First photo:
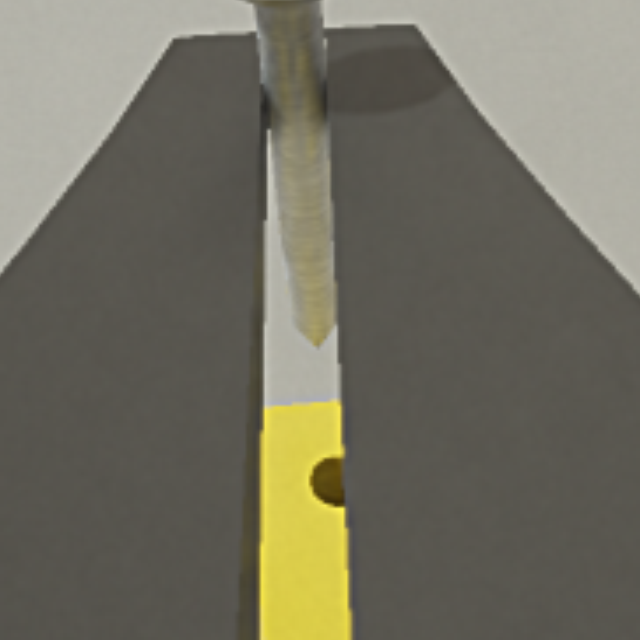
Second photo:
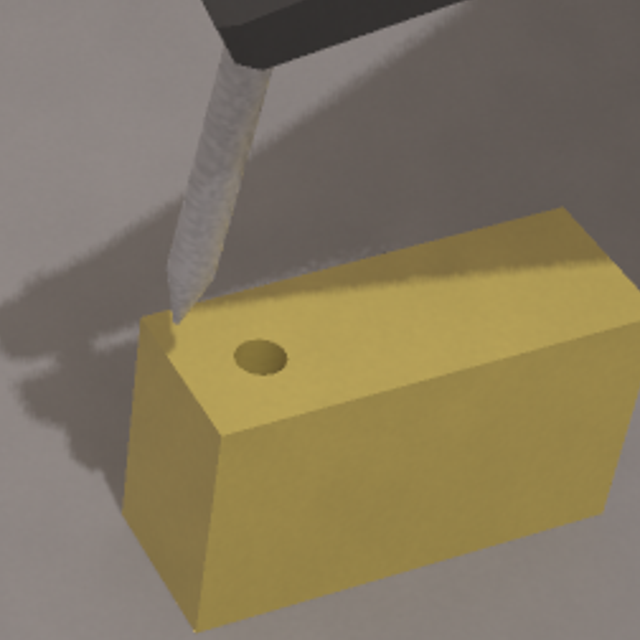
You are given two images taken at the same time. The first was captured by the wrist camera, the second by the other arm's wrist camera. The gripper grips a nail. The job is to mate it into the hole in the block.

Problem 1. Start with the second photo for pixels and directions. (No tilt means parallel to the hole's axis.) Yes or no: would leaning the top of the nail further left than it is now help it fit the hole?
yes
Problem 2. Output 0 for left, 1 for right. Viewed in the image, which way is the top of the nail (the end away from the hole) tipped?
1
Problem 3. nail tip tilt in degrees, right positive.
-7
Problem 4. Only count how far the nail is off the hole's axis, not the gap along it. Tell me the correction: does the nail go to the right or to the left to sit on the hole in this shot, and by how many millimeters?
To the right, 7 millimeters
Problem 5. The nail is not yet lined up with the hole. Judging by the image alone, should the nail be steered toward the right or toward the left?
Toward the right
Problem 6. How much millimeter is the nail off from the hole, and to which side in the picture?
7 mm to the left
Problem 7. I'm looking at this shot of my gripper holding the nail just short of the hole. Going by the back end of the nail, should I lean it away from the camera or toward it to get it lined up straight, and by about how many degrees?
Away from the camera, 2°
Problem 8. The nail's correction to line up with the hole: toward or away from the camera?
Away
